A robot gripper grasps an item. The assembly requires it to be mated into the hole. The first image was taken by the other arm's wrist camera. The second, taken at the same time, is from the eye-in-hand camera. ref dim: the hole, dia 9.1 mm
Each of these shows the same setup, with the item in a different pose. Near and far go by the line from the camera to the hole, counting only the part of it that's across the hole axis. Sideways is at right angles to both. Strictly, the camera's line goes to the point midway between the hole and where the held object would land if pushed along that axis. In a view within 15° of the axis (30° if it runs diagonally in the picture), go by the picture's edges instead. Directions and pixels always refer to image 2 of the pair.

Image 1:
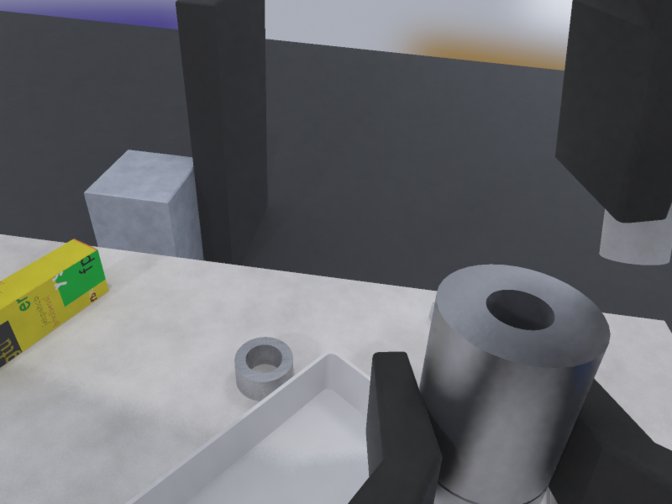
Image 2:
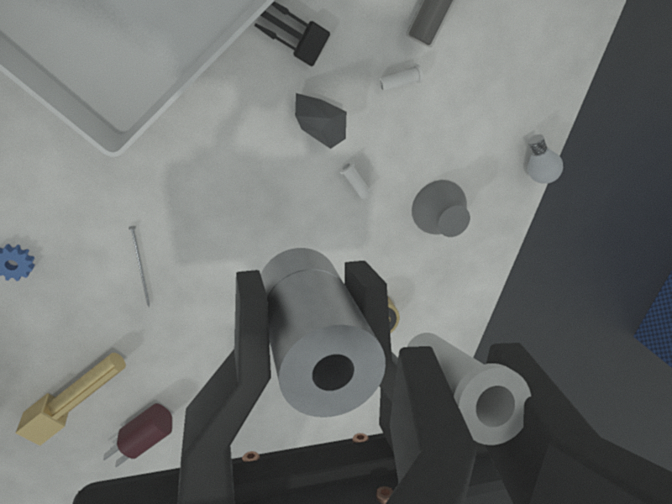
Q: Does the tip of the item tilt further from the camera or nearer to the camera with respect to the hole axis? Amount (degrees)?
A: Further, 16°

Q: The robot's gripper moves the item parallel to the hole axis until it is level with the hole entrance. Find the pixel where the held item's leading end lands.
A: (416, 340)

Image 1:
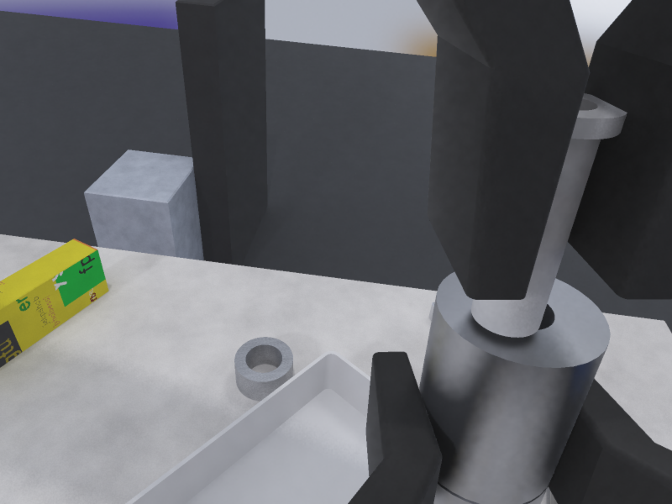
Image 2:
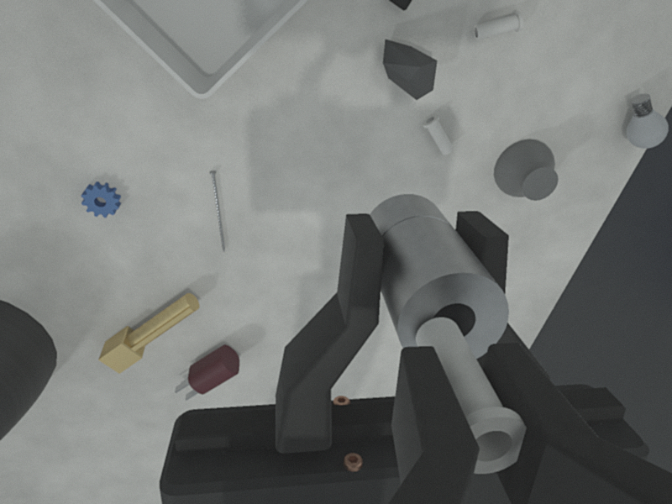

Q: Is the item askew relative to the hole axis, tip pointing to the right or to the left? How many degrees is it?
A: 0°

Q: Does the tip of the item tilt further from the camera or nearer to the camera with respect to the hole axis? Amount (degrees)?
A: 0°

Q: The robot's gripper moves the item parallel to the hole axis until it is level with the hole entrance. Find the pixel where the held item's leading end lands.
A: (436, 333)

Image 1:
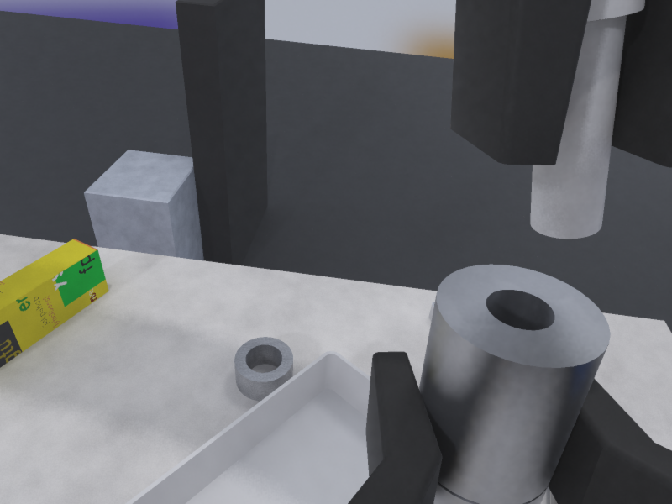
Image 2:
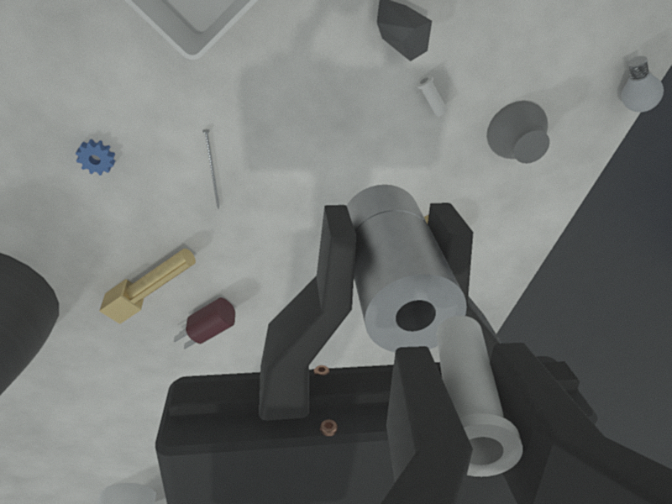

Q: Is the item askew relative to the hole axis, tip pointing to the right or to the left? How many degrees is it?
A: Right, 9°

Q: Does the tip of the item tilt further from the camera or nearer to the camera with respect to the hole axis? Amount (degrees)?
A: Further, 7°

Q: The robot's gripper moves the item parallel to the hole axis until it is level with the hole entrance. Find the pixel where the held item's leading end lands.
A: (443, 299)
